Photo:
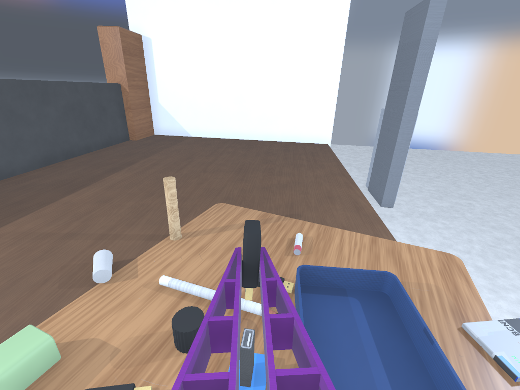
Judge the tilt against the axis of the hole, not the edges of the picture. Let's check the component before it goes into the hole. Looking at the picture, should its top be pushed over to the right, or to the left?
Left
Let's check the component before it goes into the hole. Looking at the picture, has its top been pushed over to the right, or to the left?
Right
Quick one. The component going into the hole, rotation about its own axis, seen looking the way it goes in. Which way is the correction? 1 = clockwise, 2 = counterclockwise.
1
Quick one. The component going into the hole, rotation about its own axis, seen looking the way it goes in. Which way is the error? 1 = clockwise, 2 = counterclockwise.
2
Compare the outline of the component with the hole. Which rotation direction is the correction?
Clockwise
